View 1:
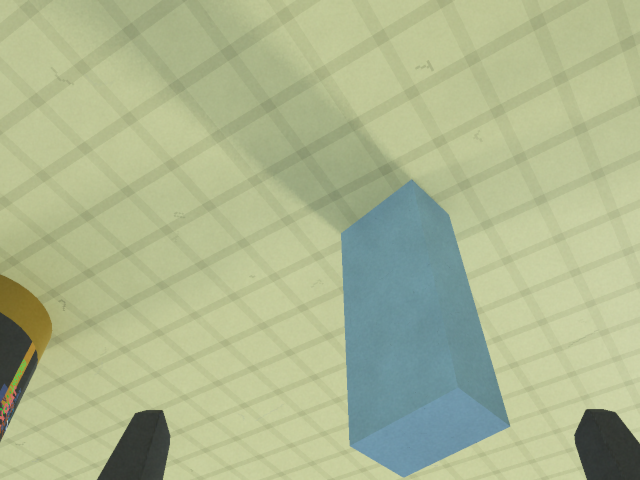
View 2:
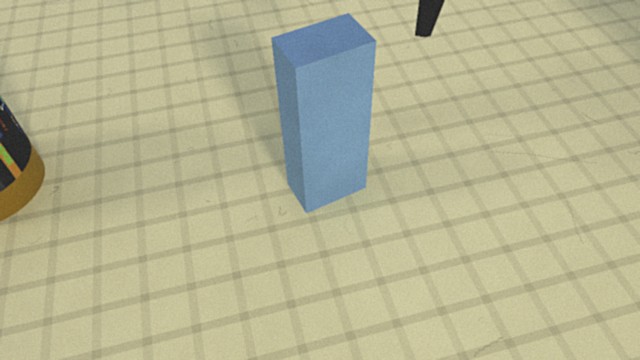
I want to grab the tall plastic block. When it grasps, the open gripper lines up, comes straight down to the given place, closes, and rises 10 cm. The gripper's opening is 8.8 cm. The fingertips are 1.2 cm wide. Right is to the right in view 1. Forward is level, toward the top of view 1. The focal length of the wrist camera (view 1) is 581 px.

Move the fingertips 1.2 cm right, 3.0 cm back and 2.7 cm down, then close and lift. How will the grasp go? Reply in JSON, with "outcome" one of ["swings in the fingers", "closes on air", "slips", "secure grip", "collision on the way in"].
{"outcome": "slips"}

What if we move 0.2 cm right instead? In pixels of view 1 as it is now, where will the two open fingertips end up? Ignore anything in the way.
(176, 423) and (589, 422)
